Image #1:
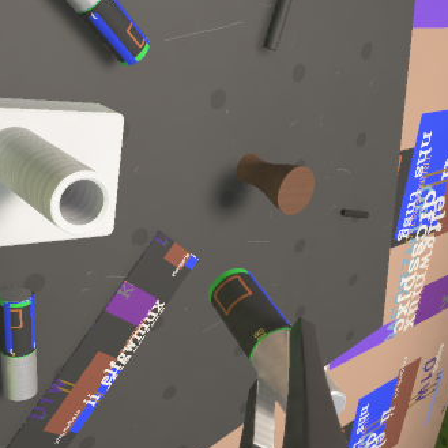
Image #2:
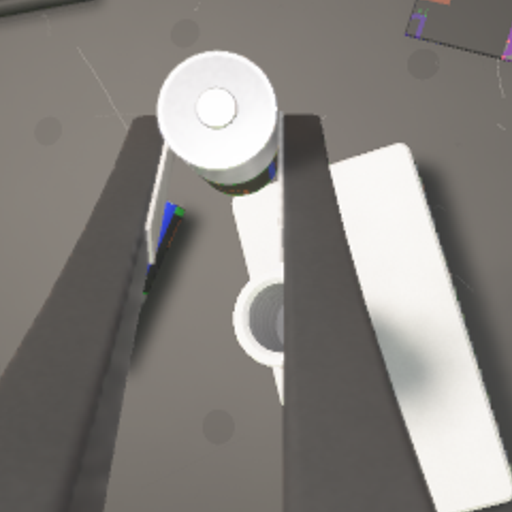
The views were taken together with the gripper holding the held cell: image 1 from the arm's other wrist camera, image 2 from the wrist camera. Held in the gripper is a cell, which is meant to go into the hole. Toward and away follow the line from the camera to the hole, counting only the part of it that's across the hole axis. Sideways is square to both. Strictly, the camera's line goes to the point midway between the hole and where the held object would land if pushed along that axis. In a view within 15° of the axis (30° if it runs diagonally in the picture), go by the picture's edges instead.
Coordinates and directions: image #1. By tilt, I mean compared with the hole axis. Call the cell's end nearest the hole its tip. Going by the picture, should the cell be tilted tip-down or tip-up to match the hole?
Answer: tip-down
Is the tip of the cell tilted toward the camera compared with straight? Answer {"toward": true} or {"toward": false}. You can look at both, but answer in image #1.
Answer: {"toward": false}
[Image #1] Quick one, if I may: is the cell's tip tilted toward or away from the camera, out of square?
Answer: Away
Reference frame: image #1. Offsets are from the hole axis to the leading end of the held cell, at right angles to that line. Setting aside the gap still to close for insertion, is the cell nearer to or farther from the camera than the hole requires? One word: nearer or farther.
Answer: farther
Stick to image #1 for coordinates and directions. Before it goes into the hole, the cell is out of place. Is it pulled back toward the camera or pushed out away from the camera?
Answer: Pushed out
